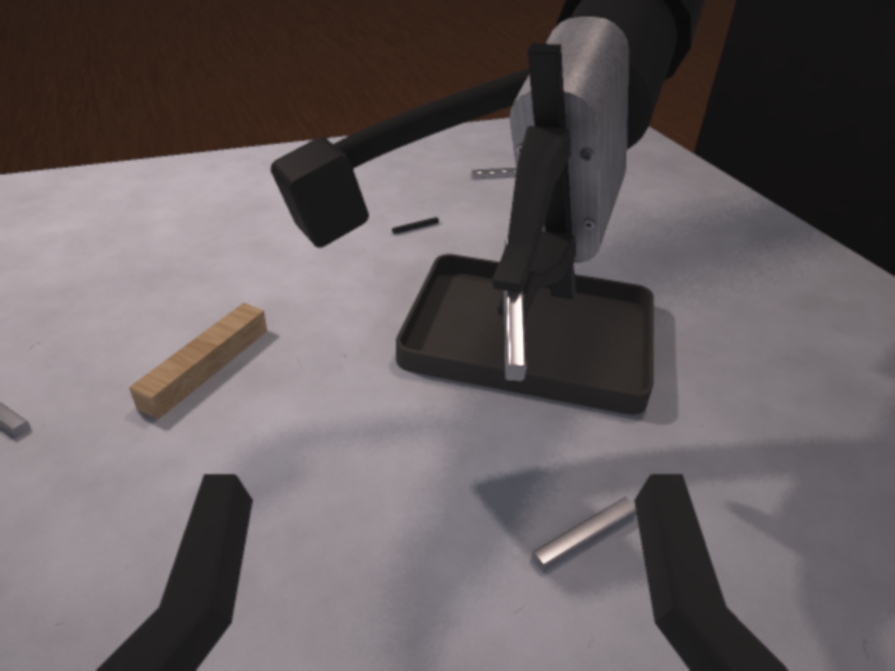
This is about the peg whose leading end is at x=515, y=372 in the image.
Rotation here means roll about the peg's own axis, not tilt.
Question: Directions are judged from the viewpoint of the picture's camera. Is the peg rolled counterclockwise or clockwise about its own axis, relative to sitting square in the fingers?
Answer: Clockwise
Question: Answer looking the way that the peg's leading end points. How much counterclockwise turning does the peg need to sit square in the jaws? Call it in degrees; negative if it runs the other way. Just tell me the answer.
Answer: -13
